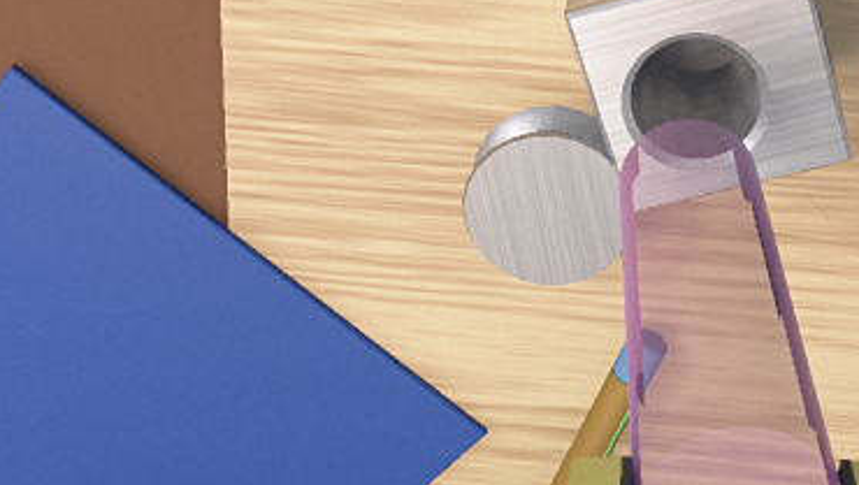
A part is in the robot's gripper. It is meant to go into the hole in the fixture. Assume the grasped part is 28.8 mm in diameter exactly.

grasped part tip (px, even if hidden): (688, 182)
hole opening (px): (696, 103)
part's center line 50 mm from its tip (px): (704, 289)
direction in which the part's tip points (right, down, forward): [-0.04, -0.38, 0.92]
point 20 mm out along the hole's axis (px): (696, 141)
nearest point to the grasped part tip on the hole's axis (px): (696, 163)
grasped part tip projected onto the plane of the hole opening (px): (688, 121)
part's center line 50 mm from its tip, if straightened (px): (687, 308)
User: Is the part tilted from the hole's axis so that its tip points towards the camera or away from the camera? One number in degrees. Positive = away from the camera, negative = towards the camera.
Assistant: 4
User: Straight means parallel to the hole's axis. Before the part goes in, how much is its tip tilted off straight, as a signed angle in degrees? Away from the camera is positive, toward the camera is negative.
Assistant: +4°
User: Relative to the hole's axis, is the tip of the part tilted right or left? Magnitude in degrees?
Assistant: left, 3°
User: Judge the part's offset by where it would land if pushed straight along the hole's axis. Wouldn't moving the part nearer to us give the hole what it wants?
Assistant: Yes
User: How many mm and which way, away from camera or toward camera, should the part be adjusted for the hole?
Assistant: 4.5 mm toward the camera.
